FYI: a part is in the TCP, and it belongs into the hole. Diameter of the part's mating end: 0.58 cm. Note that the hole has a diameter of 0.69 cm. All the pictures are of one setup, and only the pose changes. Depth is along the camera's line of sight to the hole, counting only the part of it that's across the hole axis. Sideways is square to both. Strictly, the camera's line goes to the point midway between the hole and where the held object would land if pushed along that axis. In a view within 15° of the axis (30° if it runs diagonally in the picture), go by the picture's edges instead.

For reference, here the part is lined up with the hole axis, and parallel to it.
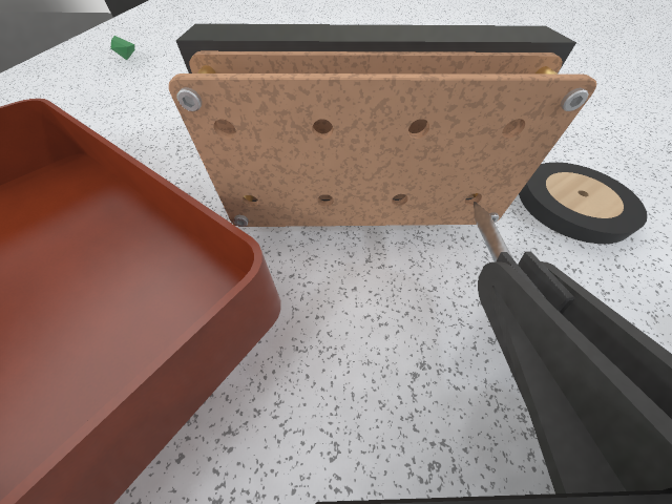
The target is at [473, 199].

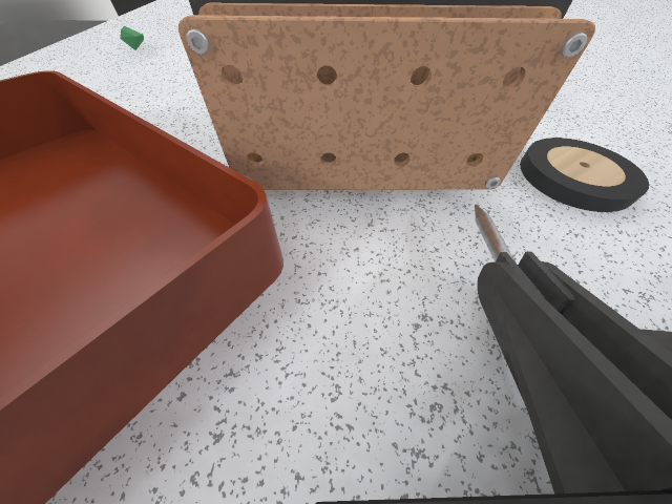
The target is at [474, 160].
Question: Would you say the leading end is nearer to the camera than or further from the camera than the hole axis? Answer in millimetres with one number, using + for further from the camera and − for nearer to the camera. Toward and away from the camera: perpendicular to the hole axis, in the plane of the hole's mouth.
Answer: 8.9
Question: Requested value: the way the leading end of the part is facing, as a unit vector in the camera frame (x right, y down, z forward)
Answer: [0.01, -0.75, 0.66]

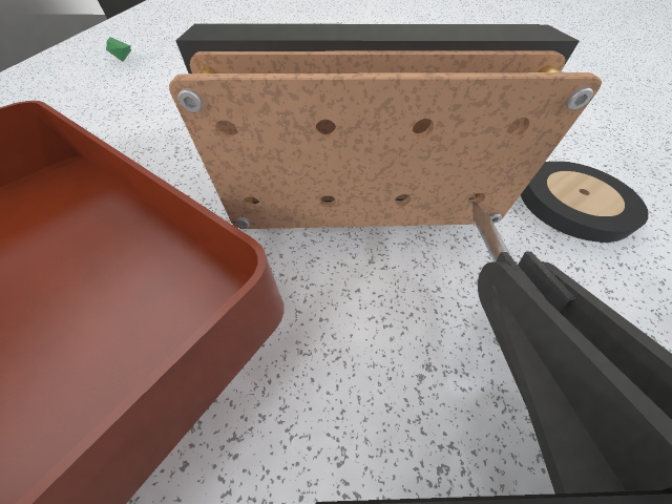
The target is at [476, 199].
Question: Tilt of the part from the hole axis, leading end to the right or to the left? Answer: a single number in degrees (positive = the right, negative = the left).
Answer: 0
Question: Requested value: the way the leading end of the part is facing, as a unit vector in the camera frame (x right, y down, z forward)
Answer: [-0.04, -0.79, 0.62]

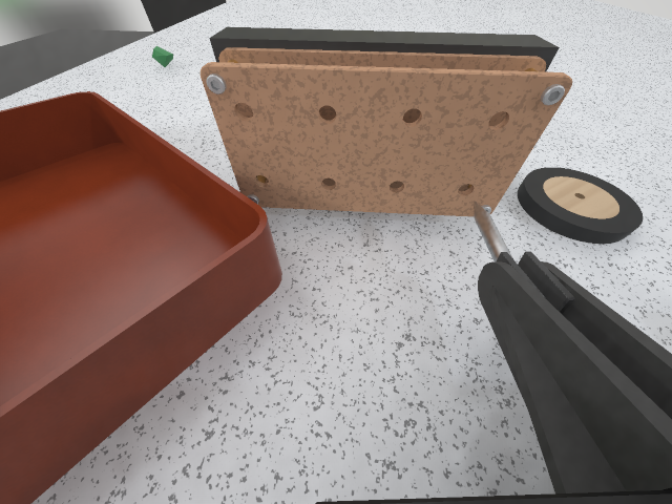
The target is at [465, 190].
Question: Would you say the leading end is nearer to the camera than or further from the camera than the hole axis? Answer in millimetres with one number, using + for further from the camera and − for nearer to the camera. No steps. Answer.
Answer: -2.1
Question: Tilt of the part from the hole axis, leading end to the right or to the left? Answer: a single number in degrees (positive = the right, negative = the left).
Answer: -2
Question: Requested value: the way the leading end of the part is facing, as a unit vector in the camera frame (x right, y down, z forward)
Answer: [-0.02, -0.79, 0.61]

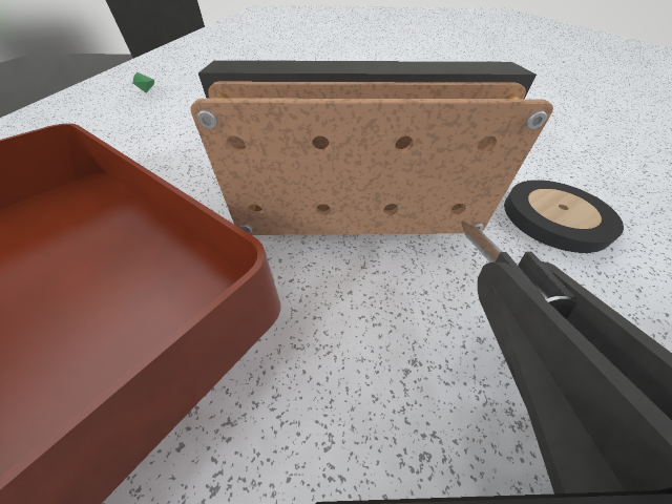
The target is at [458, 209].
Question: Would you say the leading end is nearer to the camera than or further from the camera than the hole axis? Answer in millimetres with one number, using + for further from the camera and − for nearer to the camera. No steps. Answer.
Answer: 1.2
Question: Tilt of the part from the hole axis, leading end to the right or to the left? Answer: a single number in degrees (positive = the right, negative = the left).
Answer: -10
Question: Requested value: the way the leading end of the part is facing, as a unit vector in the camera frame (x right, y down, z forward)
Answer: [-0.06, -0.53, 0.84]

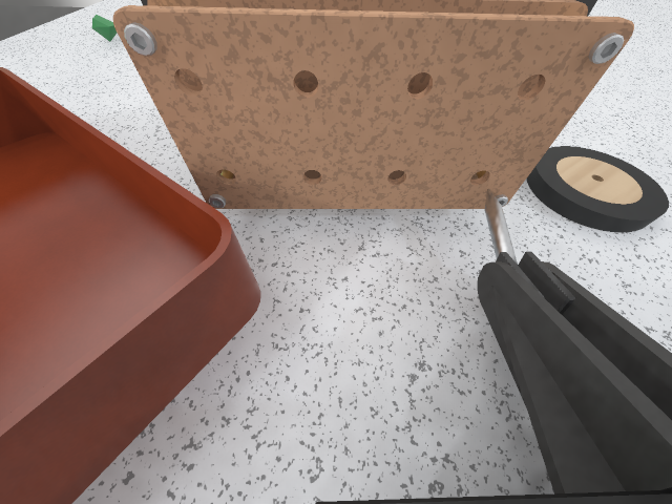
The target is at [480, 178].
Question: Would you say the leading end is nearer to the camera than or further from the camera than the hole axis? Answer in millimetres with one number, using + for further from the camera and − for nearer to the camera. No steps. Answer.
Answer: 7.7
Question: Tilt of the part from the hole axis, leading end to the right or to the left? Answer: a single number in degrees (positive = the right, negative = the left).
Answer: 11
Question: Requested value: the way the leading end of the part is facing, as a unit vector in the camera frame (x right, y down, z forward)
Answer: [0.01, -0.92, 0.39]

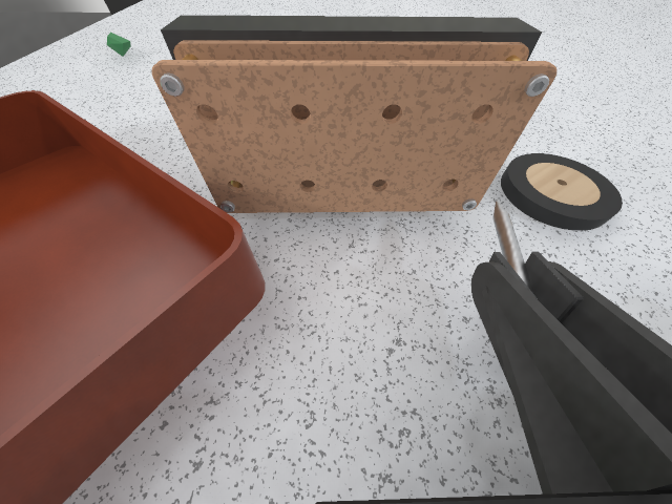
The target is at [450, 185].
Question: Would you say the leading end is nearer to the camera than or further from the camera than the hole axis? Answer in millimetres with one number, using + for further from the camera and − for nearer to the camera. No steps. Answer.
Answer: 10.8
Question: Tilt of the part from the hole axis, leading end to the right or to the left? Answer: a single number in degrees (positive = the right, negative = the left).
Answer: 9
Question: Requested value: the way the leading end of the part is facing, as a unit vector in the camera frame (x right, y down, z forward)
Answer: [0.16, -0.79, 0.59]

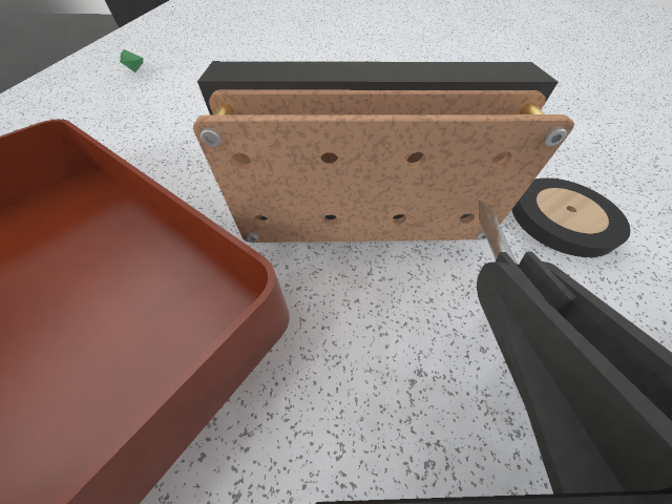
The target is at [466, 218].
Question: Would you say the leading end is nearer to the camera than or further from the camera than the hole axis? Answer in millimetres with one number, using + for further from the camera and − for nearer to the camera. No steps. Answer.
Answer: -9.8
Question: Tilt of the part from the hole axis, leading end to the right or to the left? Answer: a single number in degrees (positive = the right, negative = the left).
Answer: 3
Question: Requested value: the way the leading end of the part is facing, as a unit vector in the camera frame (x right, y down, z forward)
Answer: [0.02, -0.80, 0.60]
